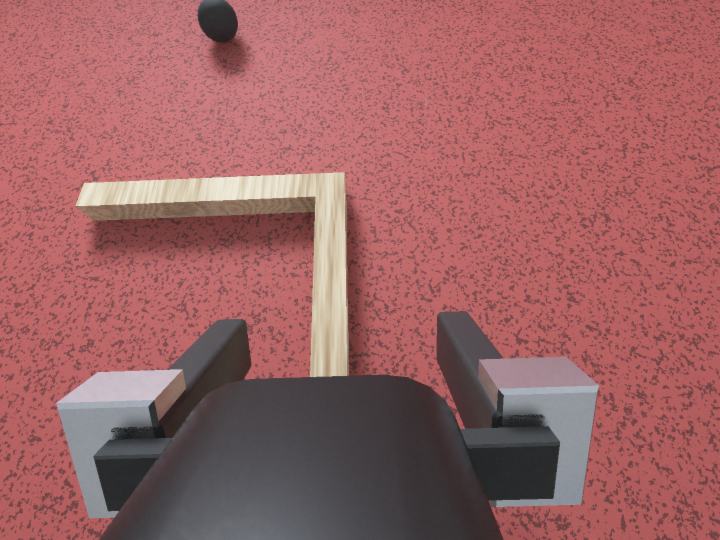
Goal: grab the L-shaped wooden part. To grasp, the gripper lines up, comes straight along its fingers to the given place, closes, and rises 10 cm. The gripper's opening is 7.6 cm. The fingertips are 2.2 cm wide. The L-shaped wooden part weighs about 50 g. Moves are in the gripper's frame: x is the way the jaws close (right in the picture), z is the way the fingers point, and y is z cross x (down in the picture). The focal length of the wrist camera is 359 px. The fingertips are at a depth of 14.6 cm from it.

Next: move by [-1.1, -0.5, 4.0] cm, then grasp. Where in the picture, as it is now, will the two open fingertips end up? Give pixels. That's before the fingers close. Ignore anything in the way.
[251, 299] and [399, 294]

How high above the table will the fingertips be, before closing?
1.6 cm

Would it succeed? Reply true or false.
true

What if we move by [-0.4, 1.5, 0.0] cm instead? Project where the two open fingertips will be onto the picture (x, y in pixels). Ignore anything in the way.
[244, 376] and [426, 370]

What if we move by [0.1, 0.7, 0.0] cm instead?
[253, 359] and [437, 353]
